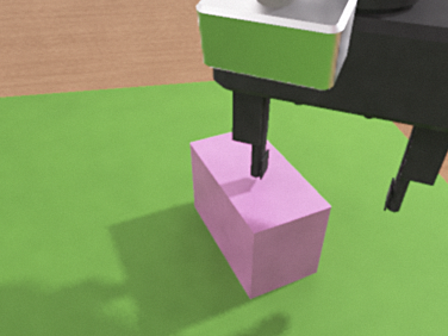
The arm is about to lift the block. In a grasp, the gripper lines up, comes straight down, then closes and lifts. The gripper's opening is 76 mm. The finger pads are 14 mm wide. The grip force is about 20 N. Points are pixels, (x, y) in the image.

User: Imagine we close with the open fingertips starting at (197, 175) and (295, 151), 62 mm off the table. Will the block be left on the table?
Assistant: No.
